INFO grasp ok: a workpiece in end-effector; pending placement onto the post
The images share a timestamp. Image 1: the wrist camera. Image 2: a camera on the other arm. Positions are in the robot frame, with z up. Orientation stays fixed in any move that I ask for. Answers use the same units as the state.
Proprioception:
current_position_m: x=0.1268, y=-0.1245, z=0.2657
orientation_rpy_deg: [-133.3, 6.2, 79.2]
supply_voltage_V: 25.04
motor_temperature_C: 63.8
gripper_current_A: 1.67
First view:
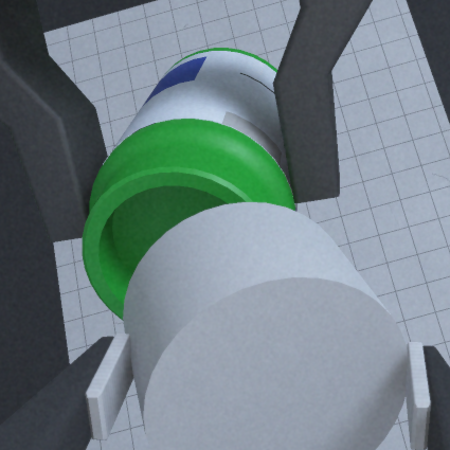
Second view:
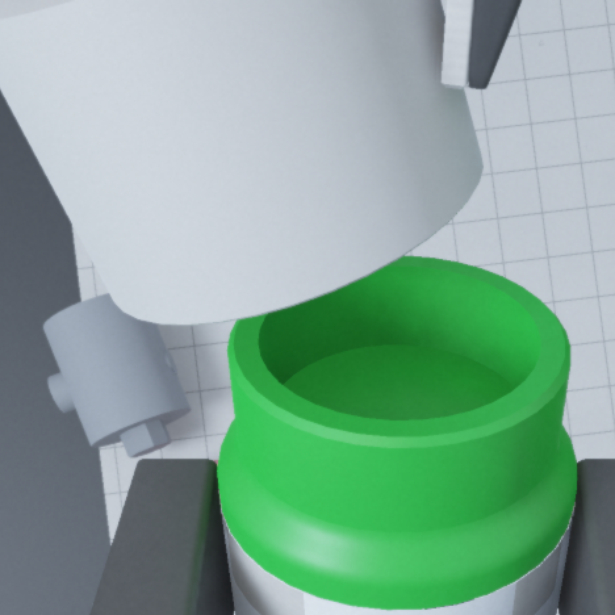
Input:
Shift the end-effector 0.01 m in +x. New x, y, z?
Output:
x=0.1368, y=-0.1245, z=0.2657
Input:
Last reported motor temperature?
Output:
63.8 C
